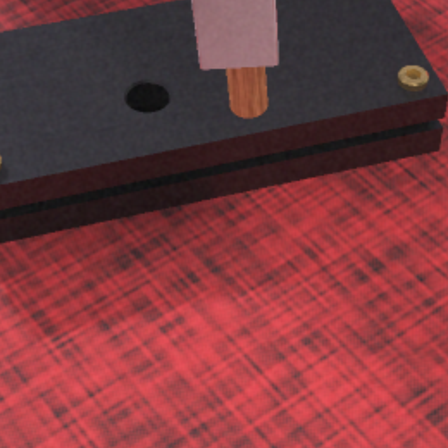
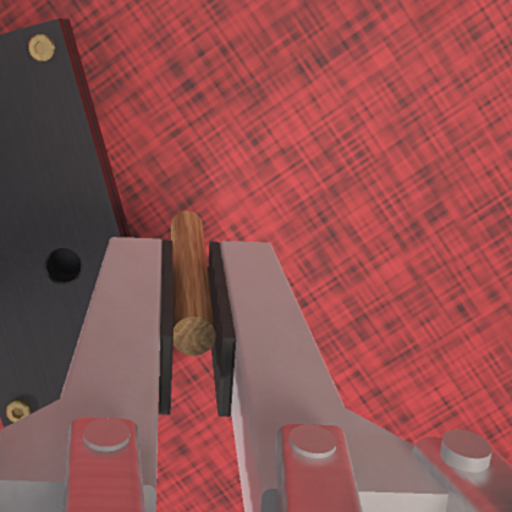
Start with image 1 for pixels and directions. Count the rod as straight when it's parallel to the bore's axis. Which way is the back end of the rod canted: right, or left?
It's canted left.
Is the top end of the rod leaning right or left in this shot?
Left.
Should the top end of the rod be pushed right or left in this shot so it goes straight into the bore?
Right.
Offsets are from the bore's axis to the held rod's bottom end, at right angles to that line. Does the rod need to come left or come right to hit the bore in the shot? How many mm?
Left, 19 mm
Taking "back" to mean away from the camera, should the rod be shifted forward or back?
back
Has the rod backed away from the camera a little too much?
No
